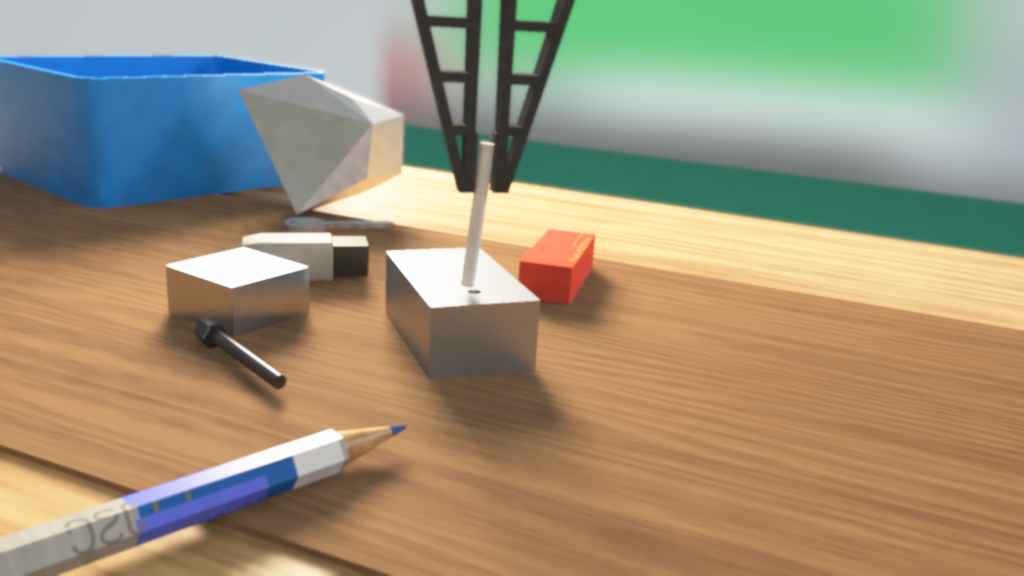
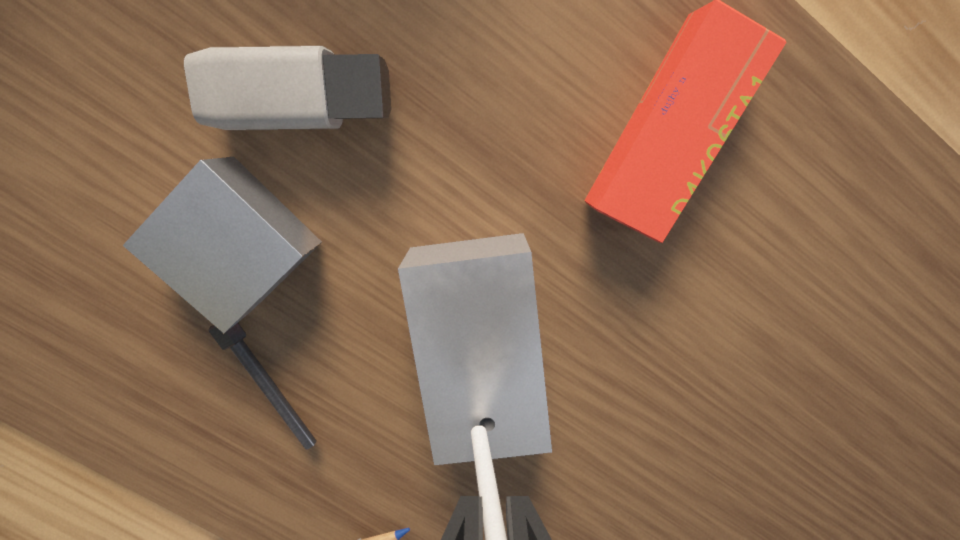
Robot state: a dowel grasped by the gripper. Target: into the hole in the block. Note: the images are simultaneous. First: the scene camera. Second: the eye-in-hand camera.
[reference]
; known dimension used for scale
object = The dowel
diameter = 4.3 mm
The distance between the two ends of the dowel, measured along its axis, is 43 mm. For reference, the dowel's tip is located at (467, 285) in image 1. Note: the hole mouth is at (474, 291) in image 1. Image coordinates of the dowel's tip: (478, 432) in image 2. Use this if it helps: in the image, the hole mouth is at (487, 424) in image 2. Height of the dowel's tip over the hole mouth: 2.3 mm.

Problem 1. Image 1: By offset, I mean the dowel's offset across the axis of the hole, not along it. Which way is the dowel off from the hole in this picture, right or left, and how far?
Left, 2.1 mm
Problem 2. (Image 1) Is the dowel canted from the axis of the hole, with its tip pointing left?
Yes
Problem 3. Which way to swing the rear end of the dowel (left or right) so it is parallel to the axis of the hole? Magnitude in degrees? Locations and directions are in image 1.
Left, 5°
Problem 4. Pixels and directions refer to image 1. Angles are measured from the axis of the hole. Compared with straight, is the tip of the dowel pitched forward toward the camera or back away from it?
The tip is pitched forward toward the camera.
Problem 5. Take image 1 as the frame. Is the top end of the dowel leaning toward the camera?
No
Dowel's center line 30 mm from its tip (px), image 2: (491, 512)
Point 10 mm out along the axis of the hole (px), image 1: (475, 260)
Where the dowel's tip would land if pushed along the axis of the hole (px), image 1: (467, 292)
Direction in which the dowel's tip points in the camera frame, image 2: [-0.10, -0.26, 0.96]
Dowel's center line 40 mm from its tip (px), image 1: (485, 155)
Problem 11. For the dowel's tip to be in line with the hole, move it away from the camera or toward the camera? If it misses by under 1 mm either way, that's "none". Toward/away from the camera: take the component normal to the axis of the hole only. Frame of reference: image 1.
Away
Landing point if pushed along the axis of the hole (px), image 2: (478, 427)
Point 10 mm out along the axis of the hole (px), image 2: (487, 447)
